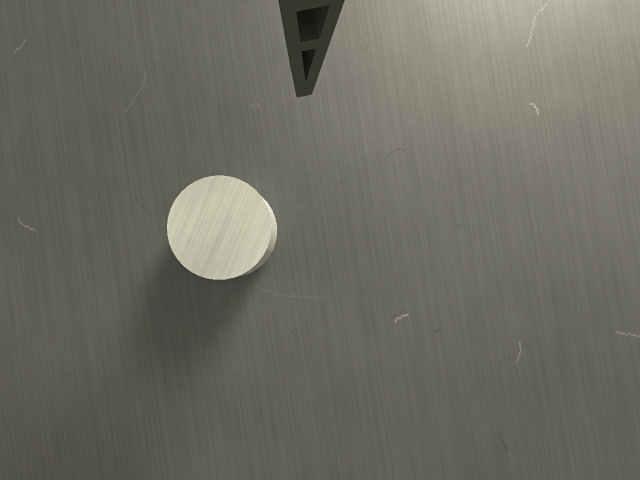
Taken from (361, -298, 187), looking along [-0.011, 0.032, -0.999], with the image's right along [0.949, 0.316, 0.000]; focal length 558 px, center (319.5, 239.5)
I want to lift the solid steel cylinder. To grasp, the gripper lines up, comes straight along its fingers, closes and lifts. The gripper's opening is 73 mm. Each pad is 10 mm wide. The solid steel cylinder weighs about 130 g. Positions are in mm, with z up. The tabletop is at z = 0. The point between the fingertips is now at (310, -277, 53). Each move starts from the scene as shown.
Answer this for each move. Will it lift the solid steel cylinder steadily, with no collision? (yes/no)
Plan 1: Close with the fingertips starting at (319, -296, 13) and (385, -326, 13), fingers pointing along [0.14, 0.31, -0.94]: no
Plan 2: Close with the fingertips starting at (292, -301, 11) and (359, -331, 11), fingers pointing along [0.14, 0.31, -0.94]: no
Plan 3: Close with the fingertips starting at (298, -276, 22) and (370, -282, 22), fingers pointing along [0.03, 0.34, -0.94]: no
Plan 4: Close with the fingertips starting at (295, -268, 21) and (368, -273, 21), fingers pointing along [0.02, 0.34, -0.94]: no
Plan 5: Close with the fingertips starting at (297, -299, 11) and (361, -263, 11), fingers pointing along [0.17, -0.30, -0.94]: no
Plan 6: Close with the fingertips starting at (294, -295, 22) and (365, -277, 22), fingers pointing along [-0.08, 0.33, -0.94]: no
